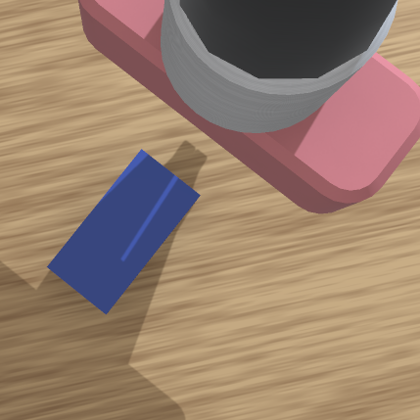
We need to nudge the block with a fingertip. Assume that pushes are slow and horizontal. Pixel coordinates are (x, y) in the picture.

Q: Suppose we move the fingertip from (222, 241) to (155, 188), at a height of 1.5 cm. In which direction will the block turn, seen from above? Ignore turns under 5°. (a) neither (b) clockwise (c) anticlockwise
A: c
